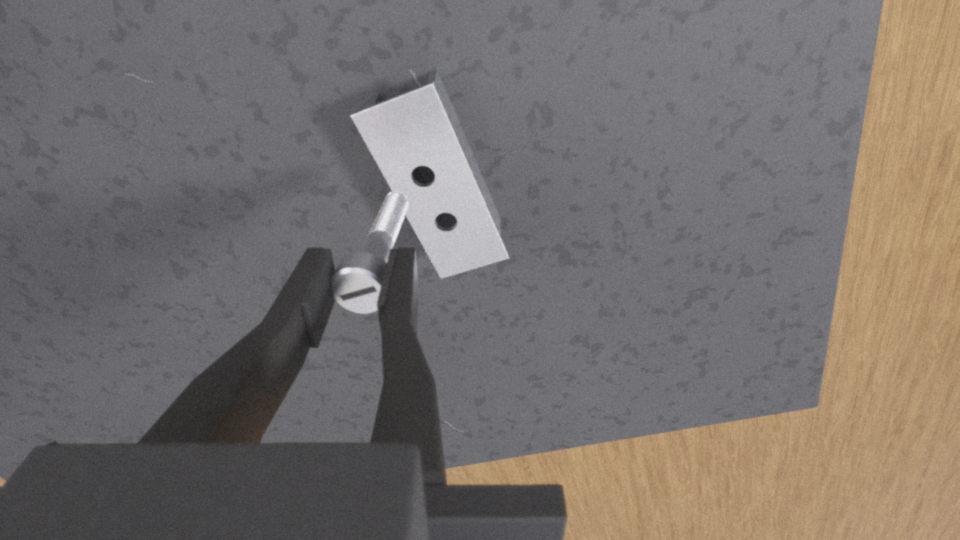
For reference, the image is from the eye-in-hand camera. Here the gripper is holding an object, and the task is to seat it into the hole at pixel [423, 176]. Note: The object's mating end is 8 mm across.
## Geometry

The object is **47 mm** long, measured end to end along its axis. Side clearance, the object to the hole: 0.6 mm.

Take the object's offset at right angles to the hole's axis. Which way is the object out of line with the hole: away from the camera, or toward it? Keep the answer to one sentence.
It is out of line toward the camera.
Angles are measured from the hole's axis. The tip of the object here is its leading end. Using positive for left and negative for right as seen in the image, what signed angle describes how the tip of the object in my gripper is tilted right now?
-5°
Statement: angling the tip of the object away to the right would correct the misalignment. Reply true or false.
false
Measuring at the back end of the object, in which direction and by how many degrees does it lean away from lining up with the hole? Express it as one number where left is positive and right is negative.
+5°
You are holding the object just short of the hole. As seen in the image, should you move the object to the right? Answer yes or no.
Yes
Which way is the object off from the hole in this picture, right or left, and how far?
Left, 7 mm
